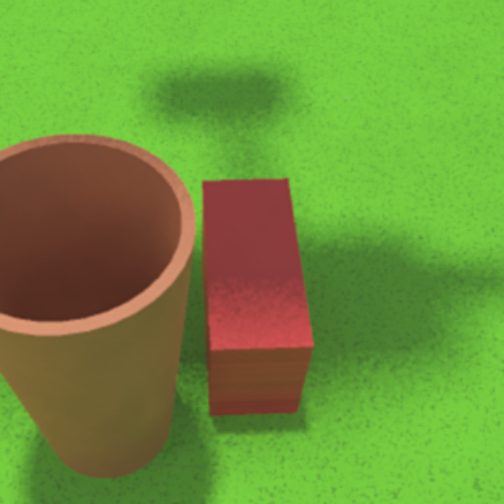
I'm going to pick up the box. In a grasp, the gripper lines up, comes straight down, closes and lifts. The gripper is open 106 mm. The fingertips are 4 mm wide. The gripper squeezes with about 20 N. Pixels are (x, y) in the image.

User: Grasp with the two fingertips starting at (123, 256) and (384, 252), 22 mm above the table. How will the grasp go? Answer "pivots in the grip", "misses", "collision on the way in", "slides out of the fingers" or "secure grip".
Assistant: secure grip
